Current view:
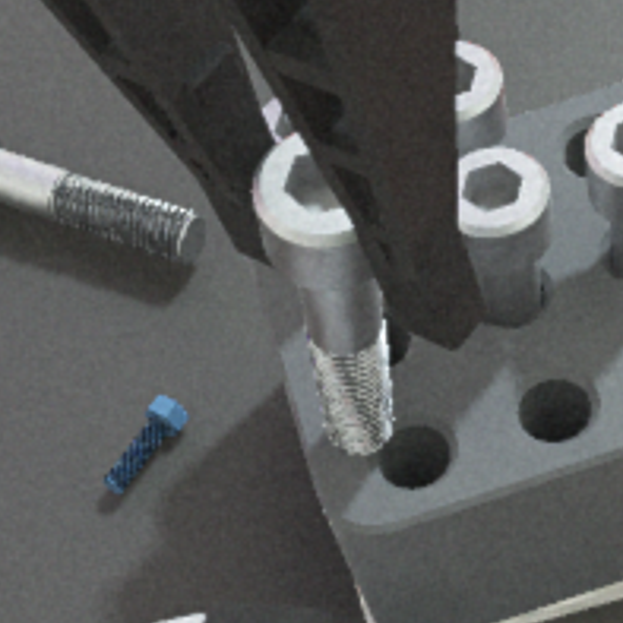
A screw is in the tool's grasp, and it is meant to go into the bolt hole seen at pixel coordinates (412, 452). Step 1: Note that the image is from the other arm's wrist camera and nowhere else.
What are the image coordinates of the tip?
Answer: (359, 425)
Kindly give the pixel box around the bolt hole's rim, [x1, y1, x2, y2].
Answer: [376, 420, 449, 484]
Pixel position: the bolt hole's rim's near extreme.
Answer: (423, 482)
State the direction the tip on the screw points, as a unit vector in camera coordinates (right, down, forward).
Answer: [-0.02, 0.35, 0.94]
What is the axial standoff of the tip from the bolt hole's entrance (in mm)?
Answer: 2.2 mm
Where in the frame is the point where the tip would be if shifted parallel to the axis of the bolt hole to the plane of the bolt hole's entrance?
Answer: (362, 432)
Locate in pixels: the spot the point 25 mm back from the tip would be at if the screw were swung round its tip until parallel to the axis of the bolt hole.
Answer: (328, 341)
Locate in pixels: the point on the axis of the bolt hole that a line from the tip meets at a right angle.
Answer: (410, 445)
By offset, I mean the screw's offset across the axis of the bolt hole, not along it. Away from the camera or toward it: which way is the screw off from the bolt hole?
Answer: away
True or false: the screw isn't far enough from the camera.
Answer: False
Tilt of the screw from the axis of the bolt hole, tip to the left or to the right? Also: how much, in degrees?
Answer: left, 5.6°
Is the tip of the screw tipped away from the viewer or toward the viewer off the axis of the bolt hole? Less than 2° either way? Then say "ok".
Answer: away
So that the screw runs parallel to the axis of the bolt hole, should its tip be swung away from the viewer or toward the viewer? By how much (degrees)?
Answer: toward, 6.3°
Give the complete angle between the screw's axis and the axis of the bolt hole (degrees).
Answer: 8.4°
